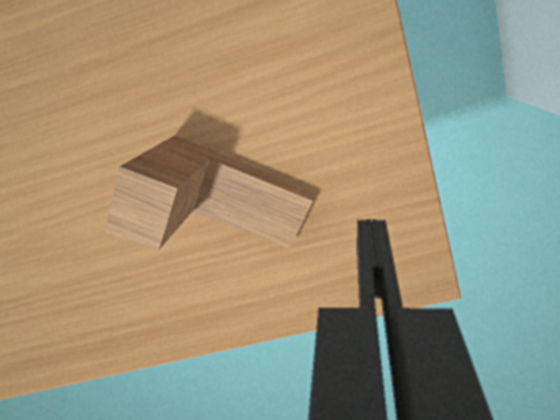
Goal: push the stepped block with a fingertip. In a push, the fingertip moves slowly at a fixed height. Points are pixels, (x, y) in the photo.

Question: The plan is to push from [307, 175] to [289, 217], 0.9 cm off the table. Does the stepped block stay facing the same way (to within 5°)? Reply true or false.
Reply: false
